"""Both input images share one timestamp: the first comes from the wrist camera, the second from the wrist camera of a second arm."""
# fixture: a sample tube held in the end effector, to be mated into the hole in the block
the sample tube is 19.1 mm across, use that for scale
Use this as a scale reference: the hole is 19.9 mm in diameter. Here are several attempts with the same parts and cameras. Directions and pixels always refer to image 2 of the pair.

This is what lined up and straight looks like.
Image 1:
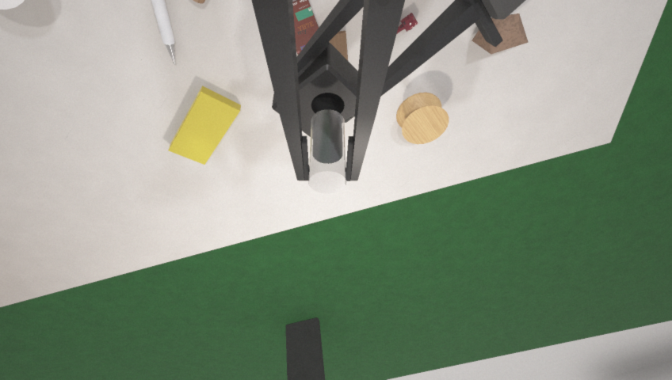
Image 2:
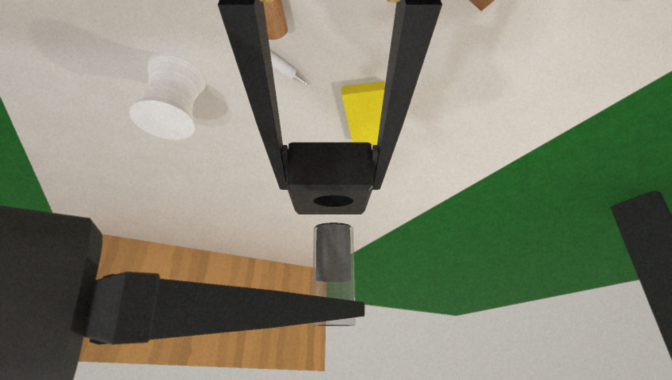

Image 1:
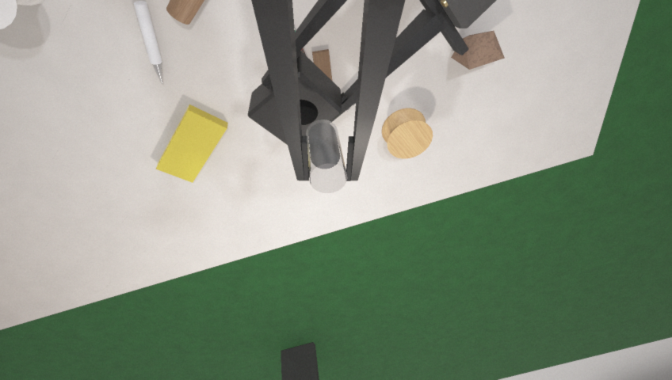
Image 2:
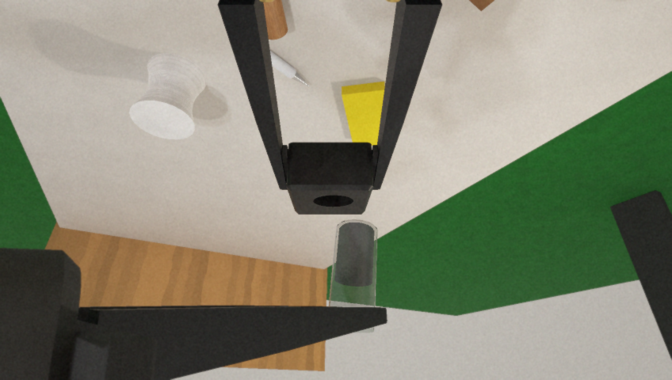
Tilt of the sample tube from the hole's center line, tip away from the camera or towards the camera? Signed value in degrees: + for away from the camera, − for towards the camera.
11

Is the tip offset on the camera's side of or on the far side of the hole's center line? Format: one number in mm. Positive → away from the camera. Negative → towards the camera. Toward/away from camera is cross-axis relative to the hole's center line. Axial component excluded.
-6
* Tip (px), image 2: (356, 227)
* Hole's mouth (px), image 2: (333, 201)
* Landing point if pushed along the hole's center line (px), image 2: (356, 197)
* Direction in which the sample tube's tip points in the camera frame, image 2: [0.10, -0.86, 0.50]

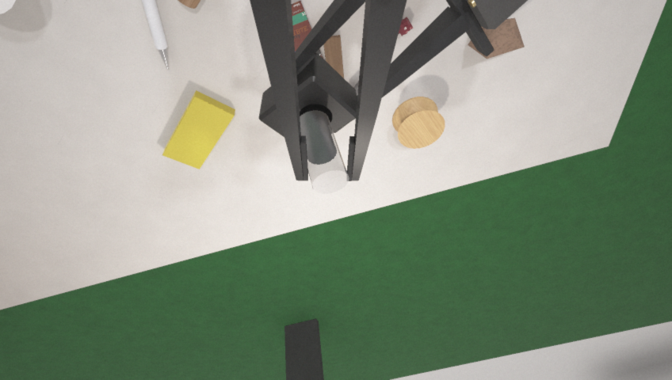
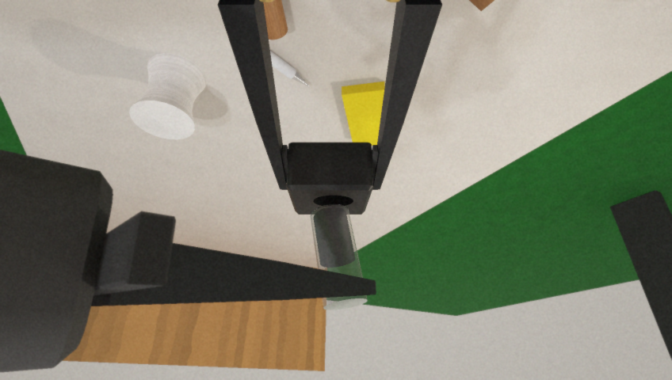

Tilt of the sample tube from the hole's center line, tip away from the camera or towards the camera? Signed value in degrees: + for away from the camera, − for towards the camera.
10

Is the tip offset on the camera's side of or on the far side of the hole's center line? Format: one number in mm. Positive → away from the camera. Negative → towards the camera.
1
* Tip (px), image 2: (329, 212)
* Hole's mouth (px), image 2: (333, 201)
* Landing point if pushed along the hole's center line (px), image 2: (329, 201)
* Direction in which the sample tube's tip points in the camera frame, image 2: [-0.16, -0.86, 0.49]
